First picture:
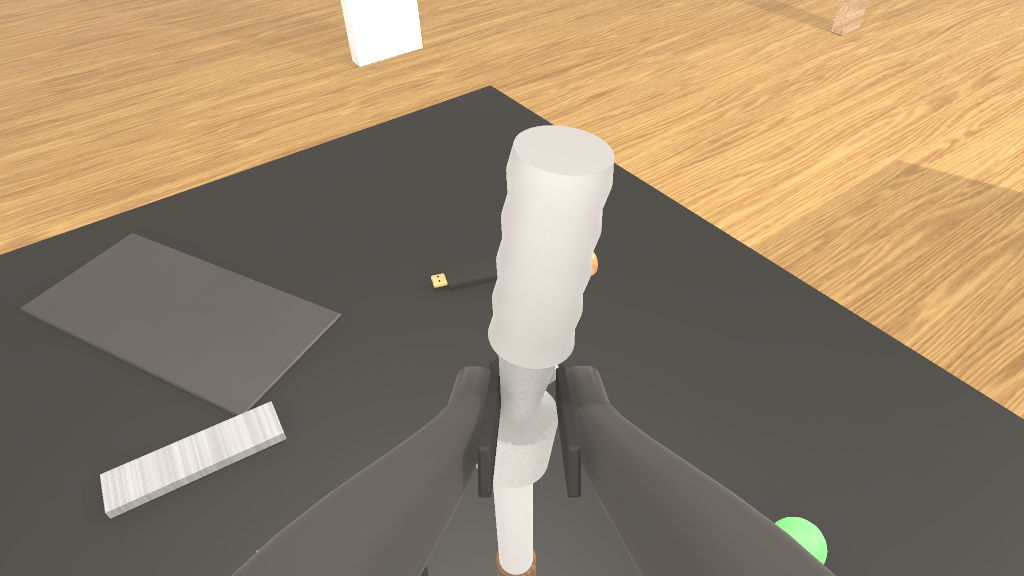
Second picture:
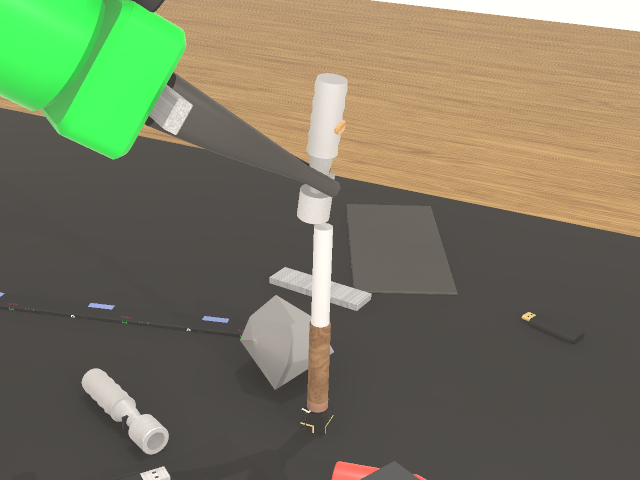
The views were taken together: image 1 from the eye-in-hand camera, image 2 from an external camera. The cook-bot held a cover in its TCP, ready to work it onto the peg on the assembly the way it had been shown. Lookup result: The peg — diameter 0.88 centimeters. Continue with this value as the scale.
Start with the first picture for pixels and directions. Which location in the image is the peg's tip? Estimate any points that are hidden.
[511, 447]
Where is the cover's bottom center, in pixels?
[510, 455]
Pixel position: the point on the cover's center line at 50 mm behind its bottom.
[546, 249]
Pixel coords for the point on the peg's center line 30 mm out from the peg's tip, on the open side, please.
[507, 350]
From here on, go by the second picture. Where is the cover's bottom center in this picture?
[313, 216]
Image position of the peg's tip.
[323, 226]
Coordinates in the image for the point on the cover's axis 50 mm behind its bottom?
[327, 114]
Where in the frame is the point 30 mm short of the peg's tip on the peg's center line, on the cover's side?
[325, 165]
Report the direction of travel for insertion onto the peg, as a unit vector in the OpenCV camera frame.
[-0.03, 0.91, 0.42]
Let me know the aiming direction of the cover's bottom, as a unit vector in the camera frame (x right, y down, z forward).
[-0.13, 0.86, 0.50]
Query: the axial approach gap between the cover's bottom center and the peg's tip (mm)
6 mm
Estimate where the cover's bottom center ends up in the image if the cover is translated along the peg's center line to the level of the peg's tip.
[312, 228]
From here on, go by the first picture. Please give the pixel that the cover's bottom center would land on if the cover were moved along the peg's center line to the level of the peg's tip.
[511, 471]
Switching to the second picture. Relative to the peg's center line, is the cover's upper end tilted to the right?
Yes
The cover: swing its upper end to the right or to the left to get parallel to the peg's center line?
Left
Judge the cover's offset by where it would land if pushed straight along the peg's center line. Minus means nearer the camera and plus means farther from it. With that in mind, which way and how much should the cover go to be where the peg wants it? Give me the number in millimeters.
+3 mm
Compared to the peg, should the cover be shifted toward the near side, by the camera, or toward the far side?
Toward the far side, 3 mm.
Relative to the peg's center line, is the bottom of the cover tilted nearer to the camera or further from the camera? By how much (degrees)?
Further, 5°
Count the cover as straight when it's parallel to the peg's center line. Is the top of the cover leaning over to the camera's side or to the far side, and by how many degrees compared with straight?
To the camera's side, 5 degrees.
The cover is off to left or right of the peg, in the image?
Left
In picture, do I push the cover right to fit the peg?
Yes
